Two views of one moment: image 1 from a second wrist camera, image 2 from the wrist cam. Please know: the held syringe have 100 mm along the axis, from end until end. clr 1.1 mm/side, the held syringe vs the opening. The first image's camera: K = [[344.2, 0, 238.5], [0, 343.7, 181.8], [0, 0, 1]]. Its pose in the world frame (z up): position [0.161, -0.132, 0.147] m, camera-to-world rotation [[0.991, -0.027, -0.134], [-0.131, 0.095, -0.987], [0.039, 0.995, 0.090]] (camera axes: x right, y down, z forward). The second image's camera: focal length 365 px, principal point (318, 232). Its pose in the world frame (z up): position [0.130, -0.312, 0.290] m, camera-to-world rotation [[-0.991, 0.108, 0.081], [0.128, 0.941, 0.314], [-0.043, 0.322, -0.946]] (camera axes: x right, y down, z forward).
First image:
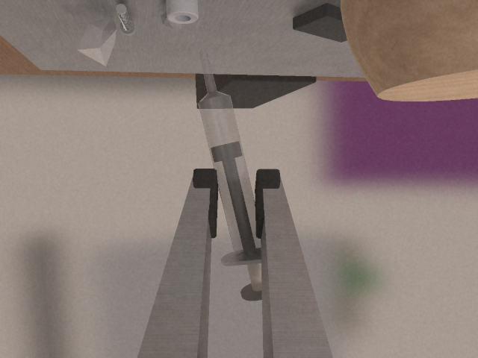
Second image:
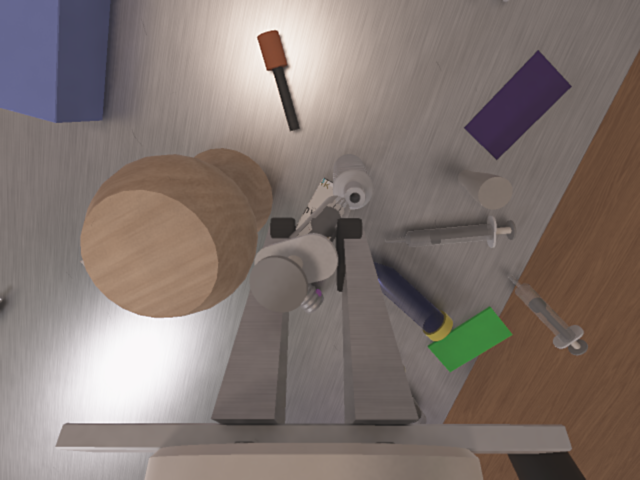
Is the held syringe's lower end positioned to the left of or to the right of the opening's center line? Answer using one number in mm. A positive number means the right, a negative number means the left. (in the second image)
-6.9
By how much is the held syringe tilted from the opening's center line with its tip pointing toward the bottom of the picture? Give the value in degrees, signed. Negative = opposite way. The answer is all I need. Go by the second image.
1
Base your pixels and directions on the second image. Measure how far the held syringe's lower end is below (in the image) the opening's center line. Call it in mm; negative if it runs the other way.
-1.6
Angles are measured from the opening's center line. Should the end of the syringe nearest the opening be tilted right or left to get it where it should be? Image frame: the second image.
left
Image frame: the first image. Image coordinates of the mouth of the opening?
(182, 18)
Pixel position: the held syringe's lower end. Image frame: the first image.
(202, 51)
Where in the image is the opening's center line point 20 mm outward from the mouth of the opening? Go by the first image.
(185, 72)
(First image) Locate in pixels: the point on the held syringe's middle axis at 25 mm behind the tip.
(217, 115)
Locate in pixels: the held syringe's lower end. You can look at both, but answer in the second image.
(342, 200)
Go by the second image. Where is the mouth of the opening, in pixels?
(355, 197)
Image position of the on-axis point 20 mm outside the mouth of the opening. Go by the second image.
(357, 207)
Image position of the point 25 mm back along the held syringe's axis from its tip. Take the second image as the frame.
(333, 212)
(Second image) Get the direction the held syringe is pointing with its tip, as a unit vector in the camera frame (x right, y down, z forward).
[0.23, -0.30, 0.92]
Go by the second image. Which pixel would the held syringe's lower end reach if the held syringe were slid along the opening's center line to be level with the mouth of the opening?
(342, 194)
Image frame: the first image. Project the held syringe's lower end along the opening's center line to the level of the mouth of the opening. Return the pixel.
(201, 19)
